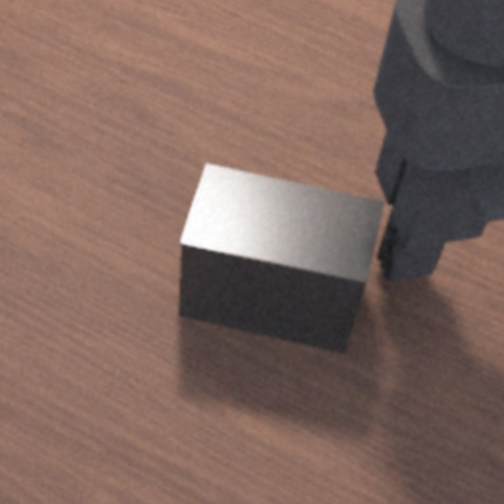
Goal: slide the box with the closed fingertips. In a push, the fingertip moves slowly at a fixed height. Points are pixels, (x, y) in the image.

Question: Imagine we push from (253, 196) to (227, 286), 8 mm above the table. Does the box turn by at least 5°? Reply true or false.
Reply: true
